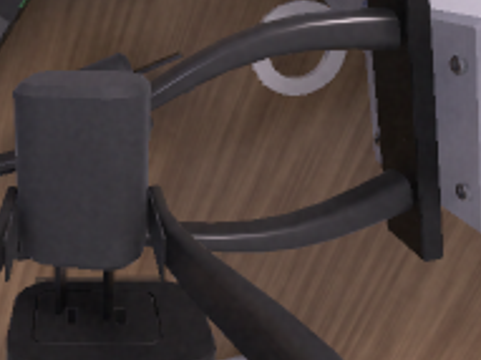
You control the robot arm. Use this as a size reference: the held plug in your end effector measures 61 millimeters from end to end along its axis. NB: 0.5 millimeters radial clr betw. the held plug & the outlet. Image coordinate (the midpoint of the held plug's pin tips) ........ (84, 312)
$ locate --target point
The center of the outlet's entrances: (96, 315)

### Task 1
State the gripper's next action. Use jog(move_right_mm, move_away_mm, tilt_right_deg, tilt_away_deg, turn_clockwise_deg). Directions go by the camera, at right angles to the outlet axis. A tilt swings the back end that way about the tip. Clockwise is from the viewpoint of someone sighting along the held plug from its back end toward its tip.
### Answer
jog(2.9, -1.1, 0, 0, -13)
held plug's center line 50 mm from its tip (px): (83, 125)
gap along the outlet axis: 0.2 mm
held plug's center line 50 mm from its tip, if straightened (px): (83, 125)
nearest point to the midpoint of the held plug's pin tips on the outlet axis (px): (96, 314)
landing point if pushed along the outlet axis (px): (84, 312)
